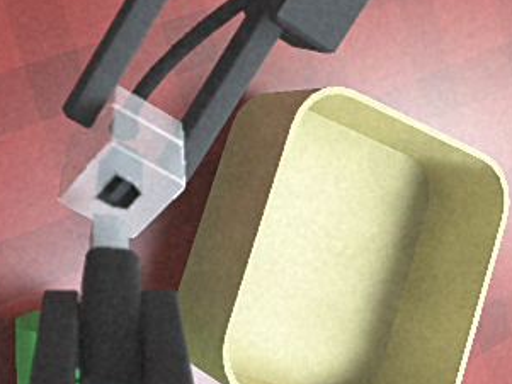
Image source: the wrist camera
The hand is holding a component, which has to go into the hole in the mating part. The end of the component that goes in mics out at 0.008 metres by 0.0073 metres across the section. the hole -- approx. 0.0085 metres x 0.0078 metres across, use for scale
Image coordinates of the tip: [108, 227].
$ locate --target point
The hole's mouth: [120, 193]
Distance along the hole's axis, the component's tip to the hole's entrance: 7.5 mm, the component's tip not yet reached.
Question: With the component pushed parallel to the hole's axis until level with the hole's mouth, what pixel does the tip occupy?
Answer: [110, 203]
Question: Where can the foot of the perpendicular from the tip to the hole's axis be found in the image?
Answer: [118, 217]
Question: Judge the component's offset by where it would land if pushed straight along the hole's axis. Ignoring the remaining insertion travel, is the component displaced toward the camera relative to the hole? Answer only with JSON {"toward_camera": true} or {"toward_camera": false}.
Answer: {"toward_camera": false}
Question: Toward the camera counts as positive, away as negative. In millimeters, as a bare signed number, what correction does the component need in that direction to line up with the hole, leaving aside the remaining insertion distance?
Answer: 3.1
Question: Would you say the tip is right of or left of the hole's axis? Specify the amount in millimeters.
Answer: Left, 2.0 mm
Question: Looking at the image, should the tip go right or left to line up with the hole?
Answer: Right
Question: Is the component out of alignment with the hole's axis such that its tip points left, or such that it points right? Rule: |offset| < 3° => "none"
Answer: Left
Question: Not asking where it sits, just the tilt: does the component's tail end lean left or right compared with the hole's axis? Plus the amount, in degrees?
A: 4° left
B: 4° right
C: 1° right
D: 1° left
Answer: B
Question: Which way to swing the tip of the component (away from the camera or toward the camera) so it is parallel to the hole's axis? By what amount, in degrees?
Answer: 0°
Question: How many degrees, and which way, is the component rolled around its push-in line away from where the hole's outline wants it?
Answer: 26° counterclockwise.
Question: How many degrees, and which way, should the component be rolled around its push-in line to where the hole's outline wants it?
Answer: 26° clockwise.
